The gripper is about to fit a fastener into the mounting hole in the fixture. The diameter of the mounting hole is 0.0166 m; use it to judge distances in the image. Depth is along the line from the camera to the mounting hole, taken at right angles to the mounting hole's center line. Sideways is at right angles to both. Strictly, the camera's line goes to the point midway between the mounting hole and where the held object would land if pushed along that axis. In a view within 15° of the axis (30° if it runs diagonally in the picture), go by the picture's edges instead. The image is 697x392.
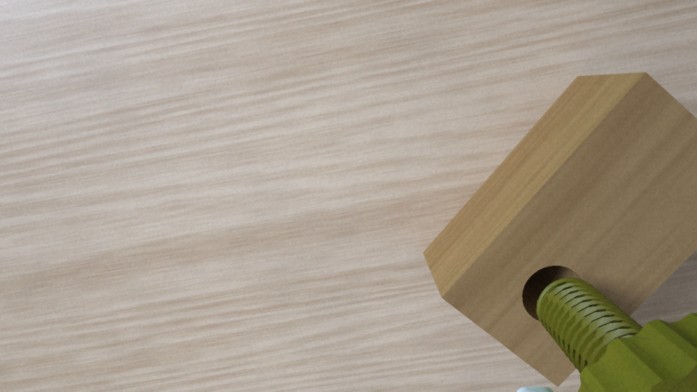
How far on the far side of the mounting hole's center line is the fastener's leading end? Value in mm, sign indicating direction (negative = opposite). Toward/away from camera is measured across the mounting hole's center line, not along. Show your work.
Tip at (566, 305), mounting hole at (553, 294)
Gap along the axis ≈ 8.4 mm
Pushed straight in, it lands at (553, 291)
Its miss has a component of 2.3 px to the near side
Scale that way ≈ 3.45 px/mm
Offset = 2.3 / 3.45 = 0.7 mm
So: -0.7
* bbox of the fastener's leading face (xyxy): [537, 278, 595, 331]
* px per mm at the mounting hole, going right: 3.8
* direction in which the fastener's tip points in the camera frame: [0.01, -0.22, 0.98]
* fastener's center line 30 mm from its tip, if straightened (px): (634, 374)
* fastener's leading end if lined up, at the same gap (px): (566, 308)
